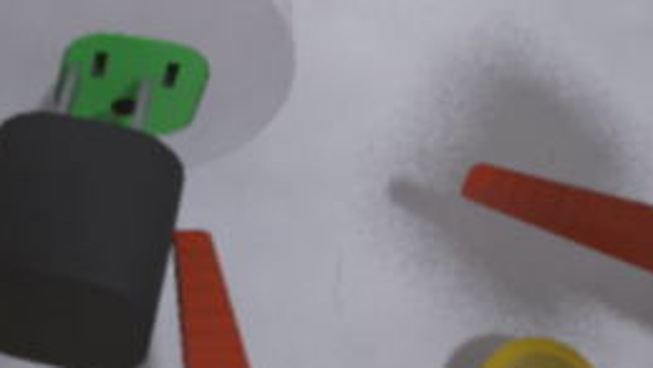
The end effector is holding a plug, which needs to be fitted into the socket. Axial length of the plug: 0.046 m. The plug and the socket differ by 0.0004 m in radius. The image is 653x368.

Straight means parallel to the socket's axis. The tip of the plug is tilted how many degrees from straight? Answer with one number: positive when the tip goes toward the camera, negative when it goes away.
-2°
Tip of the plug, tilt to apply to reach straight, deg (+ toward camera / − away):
2°
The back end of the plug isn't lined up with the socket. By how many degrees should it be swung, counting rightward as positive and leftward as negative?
+8°
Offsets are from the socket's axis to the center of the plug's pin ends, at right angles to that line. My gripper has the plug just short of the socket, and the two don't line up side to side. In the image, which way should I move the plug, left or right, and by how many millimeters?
Right, 3 mm
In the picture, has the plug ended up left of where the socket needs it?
Yes
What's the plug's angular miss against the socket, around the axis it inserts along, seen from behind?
6 degrees counterclockwise
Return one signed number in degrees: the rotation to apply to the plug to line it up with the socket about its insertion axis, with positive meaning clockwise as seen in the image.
6
